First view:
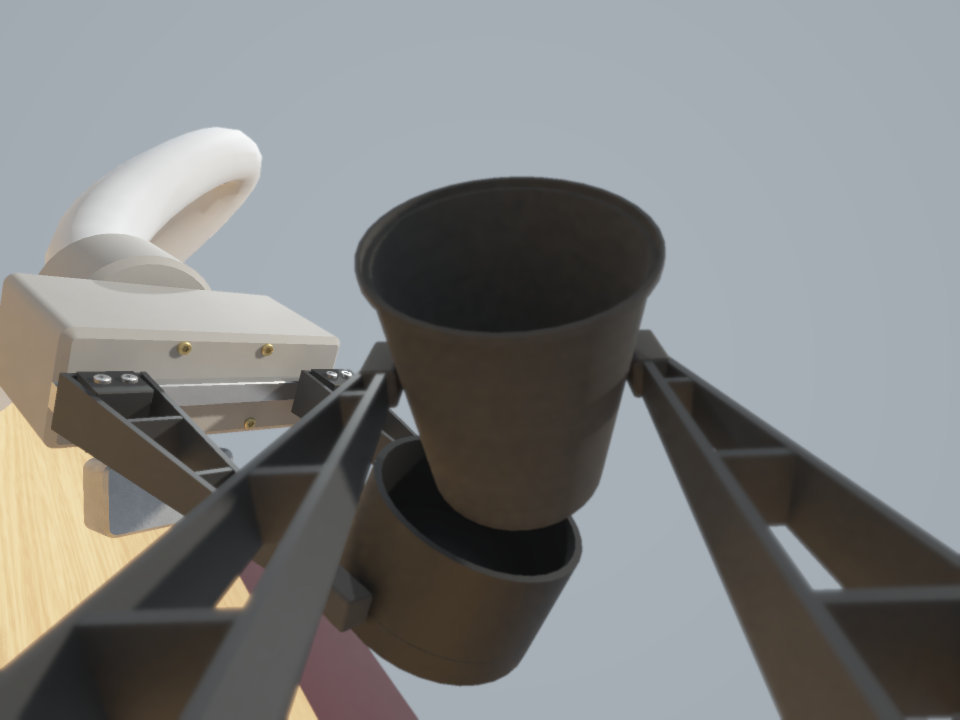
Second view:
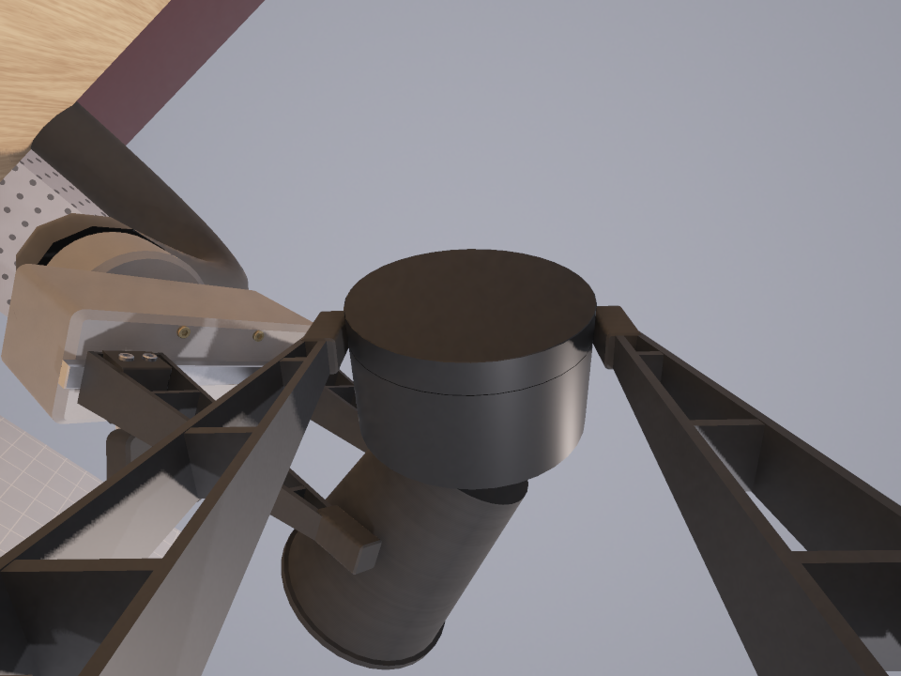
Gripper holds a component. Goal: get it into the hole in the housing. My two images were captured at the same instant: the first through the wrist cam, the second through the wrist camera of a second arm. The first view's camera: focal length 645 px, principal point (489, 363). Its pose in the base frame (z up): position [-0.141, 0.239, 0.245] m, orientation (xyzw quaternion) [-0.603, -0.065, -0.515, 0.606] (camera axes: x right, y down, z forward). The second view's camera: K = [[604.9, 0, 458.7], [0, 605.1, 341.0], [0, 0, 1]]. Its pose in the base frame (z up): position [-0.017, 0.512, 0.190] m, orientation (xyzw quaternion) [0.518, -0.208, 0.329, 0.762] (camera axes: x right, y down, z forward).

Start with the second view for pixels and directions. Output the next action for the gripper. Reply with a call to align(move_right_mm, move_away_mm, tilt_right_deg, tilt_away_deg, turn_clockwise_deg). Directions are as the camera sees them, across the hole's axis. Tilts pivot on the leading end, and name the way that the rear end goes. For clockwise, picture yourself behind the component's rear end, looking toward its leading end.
align(1.5, -4.9, 33, 6, 0)
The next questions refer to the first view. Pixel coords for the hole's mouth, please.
(480, 499)
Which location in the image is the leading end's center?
(517, 458)
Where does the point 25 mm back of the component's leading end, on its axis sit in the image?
(514, 385)
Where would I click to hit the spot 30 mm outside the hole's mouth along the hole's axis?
(528, 404)
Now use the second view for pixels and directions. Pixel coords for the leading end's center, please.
(467, 447)
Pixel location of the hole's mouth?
(471, 409)
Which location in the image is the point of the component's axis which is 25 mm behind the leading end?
(423, 505)
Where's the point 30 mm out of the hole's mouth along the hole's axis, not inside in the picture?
(473, 492)
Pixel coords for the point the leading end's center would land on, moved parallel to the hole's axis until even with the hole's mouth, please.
(465, 398)
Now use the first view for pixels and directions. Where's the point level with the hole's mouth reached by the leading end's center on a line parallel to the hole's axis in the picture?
(490, 512)
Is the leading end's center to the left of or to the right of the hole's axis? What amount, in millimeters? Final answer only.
3.6 mm right
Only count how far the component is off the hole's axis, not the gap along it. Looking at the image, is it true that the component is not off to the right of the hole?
No
